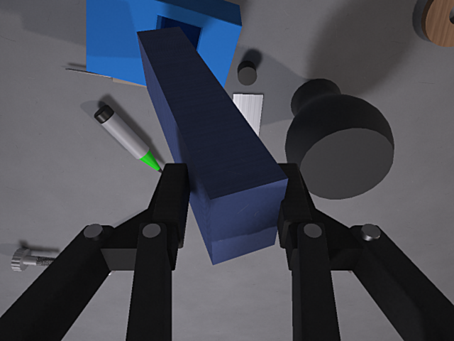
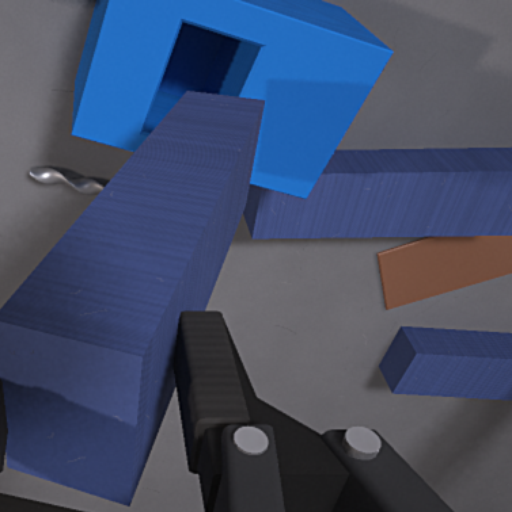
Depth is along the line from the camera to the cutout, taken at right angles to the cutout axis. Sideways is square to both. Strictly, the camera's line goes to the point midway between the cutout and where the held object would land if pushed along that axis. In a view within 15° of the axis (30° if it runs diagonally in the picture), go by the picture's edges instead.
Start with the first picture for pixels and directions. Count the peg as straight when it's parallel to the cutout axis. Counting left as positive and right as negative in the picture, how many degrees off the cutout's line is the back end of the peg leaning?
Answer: -20°
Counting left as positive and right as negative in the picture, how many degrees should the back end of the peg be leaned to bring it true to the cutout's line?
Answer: 20°
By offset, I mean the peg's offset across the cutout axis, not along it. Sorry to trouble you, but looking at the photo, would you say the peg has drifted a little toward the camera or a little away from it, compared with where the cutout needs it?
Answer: toward
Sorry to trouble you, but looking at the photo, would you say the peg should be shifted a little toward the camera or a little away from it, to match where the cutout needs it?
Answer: away
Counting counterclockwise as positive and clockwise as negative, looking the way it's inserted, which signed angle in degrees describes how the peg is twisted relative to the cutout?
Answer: 16°
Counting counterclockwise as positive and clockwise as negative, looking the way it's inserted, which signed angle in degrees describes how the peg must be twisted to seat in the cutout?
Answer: -16°
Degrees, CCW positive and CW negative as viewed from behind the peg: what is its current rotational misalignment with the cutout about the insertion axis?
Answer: 16°
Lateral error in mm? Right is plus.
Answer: -4.7 mm
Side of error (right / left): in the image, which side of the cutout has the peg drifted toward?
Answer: Left
